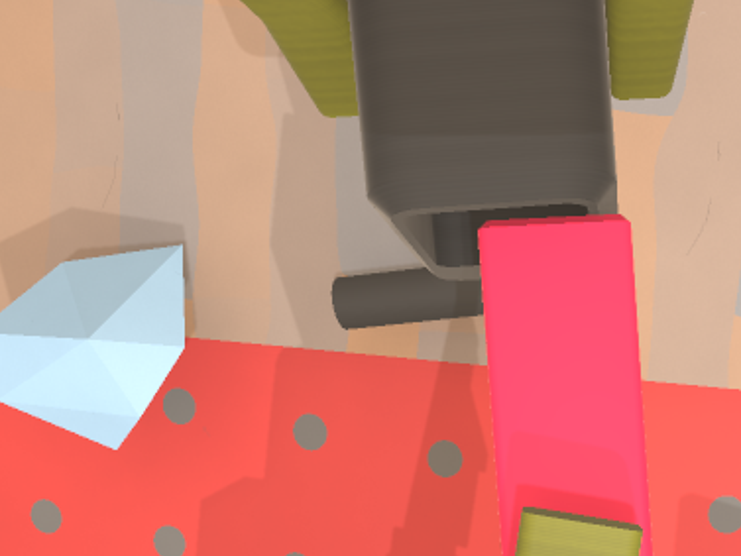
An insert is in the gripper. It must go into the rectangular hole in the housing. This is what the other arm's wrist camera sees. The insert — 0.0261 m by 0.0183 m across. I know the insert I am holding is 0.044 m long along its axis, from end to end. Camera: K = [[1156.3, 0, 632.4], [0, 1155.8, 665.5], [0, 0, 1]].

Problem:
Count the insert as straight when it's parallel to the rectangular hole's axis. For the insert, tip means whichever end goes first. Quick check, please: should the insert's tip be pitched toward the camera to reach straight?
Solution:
Yes
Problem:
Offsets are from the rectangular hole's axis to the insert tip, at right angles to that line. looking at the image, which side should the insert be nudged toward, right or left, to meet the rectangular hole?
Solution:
left
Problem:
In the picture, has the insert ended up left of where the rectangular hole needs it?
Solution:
No
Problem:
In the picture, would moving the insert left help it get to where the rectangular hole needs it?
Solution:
Yes
